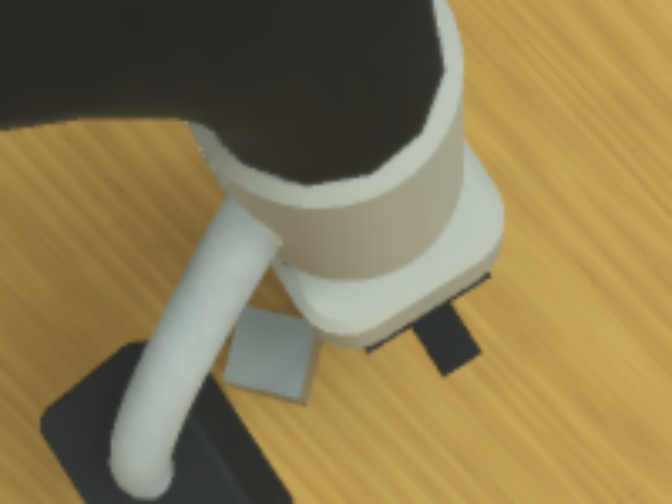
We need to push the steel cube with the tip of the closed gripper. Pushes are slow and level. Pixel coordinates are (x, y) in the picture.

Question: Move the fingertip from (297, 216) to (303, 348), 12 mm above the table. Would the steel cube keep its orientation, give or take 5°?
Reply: No

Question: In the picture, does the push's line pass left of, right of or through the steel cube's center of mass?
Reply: Right of it

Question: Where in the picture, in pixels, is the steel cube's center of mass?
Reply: (274, 356)
